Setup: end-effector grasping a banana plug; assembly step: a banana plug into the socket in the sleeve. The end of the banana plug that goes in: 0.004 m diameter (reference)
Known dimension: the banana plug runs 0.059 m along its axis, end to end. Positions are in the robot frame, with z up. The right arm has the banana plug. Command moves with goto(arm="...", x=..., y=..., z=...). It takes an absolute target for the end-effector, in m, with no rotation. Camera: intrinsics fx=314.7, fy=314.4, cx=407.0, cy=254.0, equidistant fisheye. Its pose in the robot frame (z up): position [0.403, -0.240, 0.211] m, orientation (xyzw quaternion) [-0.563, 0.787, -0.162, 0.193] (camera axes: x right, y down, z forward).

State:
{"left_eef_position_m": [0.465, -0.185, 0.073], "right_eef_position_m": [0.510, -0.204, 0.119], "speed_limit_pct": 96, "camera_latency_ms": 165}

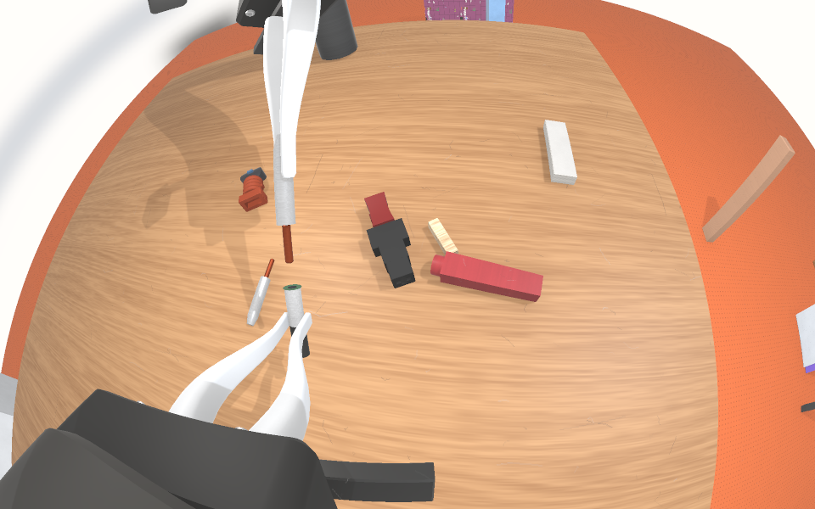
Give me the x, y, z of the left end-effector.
[0.465, -0.185, 0.073]
